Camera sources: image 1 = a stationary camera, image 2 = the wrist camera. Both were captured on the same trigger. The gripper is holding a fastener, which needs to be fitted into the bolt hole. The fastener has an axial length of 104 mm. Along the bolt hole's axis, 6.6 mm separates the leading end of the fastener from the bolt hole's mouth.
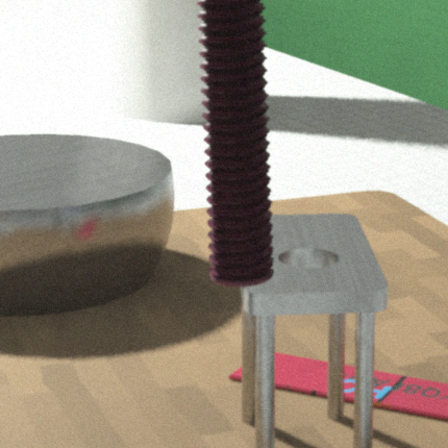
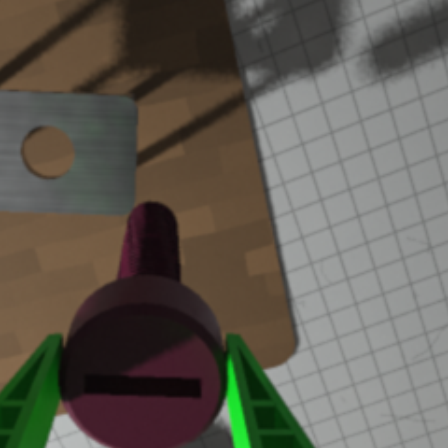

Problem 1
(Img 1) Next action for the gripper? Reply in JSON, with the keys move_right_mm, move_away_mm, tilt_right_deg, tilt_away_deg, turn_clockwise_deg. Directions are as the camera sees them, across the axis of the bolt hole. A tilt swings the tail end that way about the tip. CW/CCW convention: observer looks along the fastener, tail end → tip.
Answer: {"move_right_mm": 16.9, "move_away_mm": 34.4, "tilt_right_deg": 2, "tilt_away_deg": 0, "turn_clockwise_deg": 0}
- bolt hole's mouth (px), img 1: (308, 257)
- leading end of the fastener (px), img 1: (242, 276)
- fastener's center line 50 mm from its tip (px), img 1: (234, 74)
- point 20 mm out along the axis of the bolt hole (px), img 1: (309, 185)
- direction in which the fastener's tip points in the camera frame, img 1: [0.02, 0.96, 0.27]
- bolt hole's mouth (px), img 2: (47, 152)
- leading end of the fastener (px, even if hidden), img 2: (152, 225)
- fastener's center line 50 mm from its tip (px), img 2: (149, 281)
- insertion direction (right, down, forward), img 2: [0.00, -0.33, 0.94]
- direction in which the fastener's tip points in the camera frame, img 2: [0.00, -0.36, 0.93]
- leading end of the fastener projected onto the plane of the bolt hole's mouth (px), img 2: (152, 220)
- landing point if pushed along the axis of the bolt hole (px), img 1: (242, 302)

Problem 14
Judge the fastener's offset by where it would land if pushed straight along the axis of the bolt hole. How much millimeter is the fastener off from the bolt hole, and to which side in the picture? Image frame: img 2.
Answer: 32.0 mm to the right

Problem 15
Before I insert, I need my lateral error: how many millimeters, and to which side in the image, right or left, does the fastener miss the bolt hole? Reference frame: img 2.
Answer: 32.0 mm, right
